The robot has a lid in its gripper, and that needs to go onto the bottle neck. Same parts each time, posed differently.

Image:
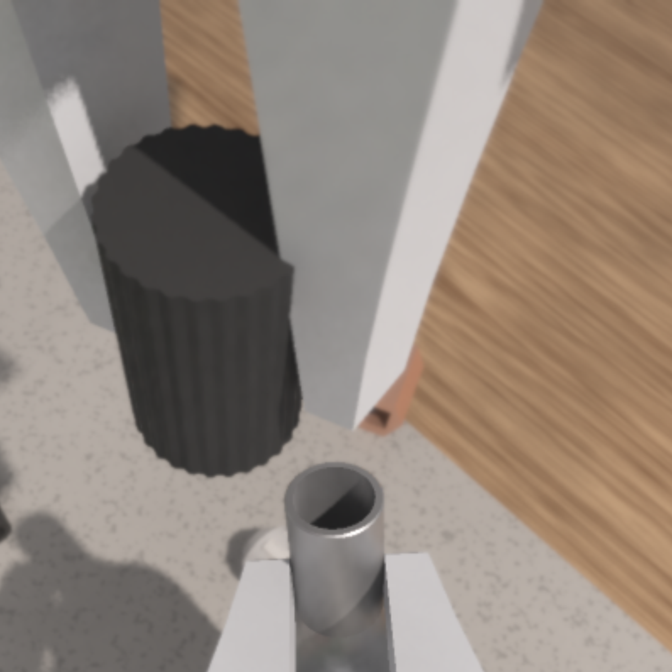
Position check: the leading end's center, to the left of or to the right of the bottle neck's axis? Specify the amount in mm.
left, 10.8 mm

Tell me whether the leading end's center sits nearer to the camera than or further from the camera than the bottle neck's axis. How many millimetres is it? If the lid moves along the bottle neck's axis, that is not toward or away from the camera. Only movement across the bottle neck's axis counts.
further, 5.5 mm

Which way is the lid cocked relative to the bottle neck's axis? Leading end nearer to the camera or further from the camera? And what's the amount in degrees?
further, 16°
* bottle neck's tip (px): [334, 497]

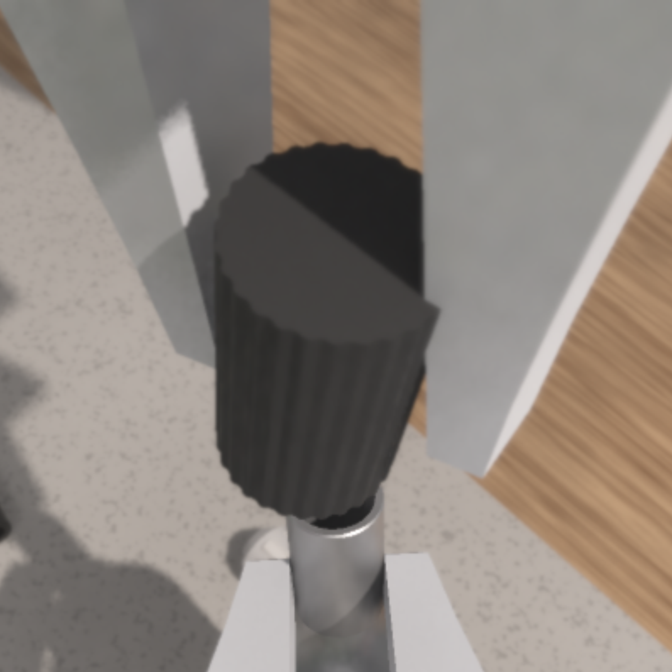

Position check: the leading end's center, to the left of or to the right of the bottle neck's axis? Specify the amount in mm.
left, 2.3 mm

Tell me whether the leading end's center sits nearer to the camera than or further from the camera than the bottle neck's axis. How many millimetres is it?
nearer, 3.4 mm

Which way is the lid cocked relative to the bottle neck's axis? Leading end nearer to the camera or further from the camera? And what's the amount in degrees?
further, 17°
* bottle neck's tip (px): [334, 497]

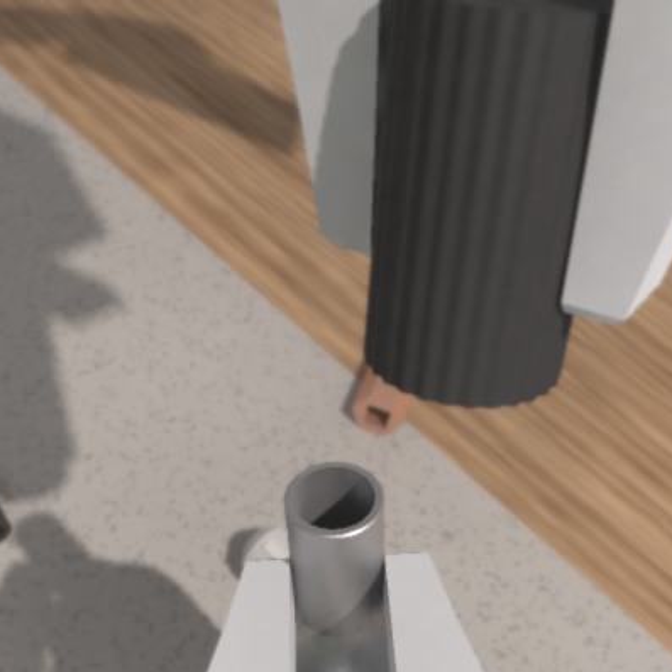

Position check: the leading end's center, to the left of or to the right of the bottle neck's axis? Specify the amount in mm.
right, 11.8 mm

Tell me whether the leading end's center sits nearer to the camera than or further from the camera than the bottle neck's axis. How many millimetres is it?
nearer, 3.1 mm

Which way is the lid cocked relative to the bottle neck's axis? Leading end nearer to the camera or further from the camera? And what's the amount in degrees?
nearer, 14°
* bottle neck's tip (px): [334, 497]

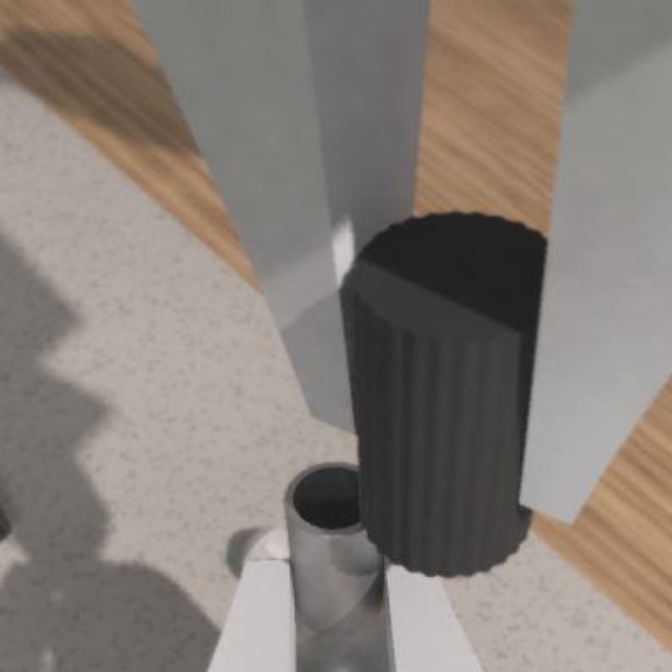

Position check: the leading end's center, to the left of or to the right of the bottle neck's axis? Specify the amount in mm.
right, 11.3 mm

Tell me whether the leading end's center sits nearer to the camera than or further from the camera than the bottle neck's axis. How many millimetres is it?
nearer, 4.7 mm

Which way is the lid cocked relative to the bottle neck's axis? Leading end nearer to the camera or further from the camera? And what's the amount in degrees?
nearer, 1°
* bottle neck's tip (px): [334, 497]

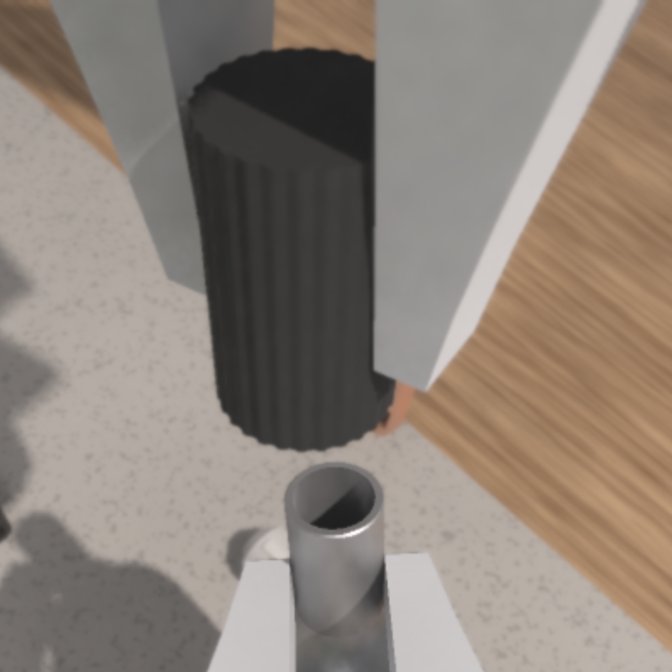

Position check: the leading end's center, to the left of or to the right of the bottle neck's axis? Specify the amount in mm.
left, 2.1 mm

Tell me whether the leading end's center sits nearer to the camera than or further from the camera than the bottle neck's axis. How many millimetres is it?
further, 1.2 mm

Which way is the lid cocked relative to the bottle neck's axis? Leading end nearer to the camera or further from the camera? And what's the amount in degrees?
further, 2°
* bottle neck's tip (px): [334, 497]

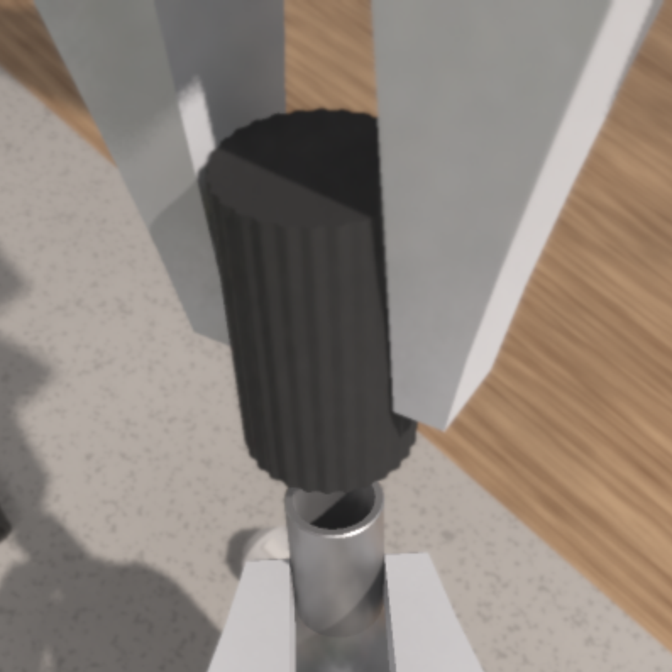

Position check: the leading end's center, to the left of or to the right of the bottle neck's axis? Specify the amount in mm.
0.0 mm

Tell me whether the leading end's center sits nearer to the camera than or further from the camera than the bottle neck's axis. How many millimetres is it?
0.0 mm

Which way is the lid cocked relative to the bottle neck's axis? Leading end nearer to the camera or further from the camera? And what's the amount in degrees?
0°
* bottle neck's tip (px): [334, 497]

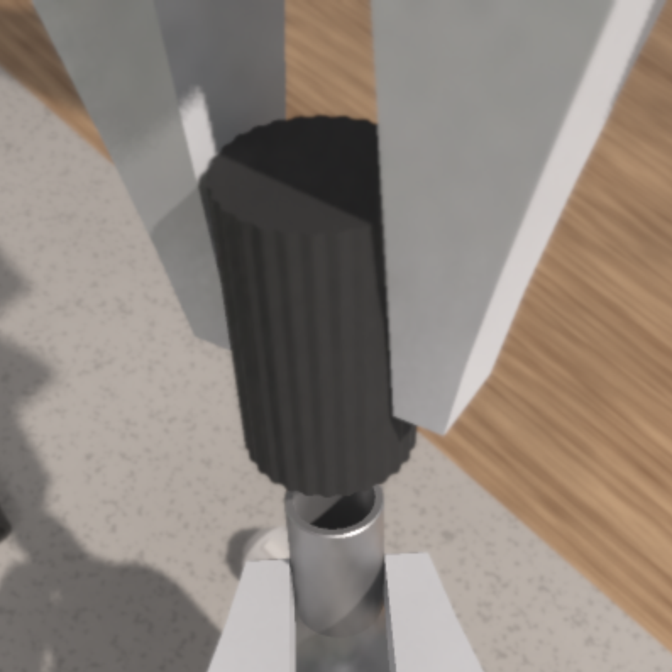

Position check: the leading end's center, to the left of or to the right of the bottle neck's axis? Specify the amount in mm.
0.0 mm

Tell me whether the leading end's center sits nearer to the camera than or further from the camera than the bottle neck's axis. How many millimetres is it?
0.0 mm

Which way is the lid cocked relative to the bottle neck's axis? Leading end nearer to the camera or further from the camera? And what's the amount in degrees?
0°
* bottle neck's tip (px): [334, 497]

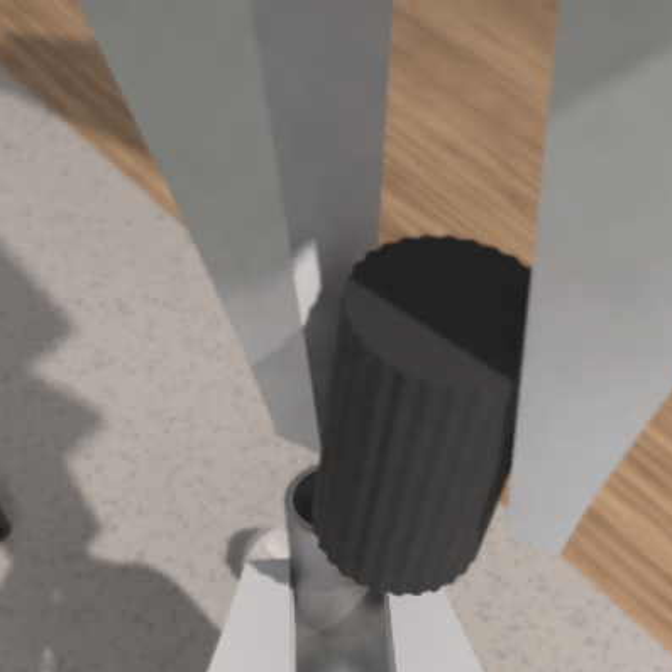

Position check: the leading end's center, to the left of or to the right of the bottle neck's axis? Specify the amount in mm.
right, 6.4 mm

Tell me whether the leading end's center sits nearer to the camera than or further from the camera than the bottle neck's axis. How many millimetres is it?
nearer, 6.3 mm

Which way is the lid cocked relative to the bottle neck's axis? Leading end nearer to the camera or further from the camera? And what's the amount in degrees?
further, 4°
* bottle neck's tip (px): [334, 497]
